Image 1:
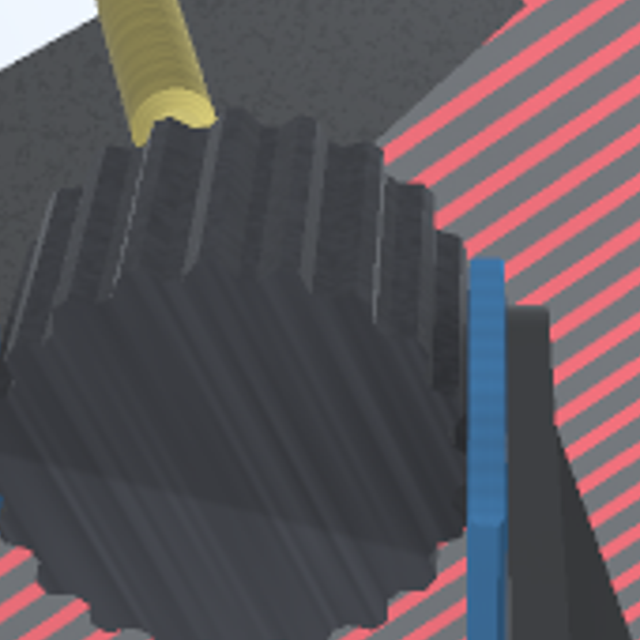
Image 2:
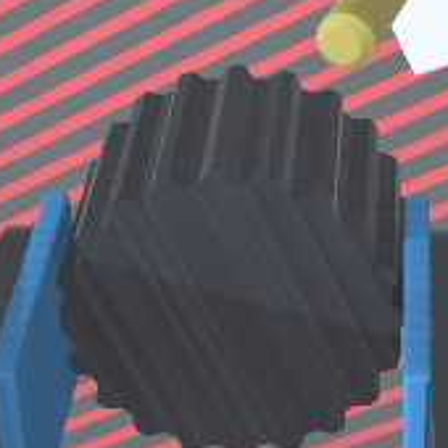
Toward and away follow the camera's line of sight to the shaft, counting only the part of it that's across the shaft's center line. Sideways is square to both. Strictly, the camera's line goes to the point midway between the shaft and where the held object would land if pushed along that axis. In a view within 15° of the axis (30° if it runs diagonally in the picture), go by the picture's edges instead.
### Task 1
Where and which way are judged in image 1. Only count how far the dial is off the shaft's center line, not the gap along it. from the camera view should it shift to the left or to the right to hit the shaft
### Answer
to the left

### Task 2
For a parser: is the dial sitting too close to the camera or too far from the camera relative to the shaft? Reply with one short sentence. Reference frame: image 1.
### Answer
It is too close to the camera.

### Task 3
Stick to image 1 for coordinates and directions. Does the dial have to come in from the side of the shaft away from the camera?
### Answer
No

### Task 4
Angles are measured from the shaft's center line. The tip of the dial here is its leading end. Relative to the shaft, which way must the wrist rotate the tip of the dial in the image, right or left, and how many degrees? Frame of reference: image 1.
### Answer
Left, 13.8 degrees

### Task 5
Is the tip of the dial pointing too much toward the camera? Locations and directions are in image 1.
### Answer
No
